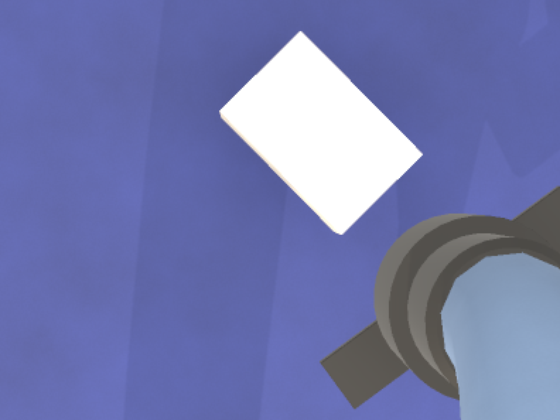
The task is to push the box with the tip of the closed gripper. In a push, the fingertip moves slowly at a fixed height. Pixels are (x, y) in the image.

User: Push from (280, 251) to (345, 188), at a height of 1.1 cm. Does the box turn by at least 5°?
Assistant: Yes.
